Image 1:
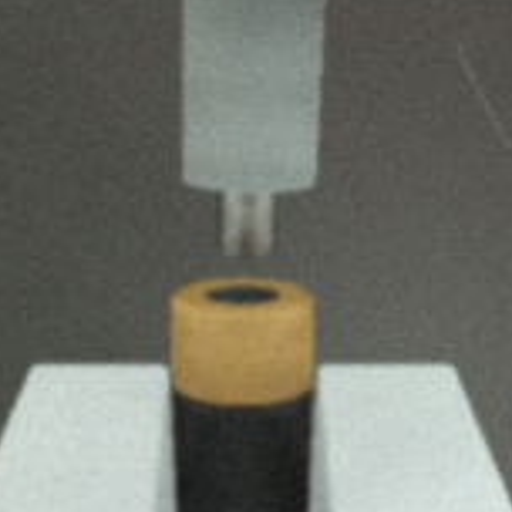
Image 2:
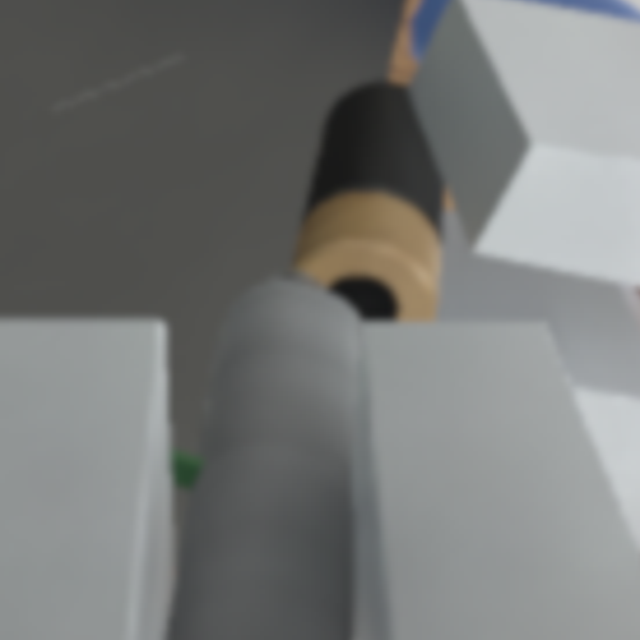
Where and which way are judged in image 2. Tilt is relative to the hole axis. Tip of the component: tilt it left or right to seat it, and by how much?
Right by 4°
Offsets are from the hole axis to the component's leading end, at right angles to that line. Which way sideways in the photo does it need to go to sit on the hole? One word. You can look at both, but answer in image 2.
right
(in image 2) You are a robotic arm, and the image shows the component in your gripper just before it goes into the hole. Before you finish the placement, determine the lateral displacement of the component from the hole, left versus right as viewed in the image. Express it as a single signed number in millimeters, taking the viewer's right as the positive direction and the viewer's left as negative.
-4.3 mm
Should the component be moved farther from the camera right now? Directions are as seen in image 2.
Yes
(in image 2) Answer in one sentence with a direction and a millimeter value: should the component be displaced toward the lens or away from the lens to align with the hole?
It should be displaced 1.3 mm away from the lens.
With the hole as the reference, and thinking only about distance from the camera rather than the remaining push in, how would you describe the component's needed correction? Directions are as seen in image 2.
Further from the camera
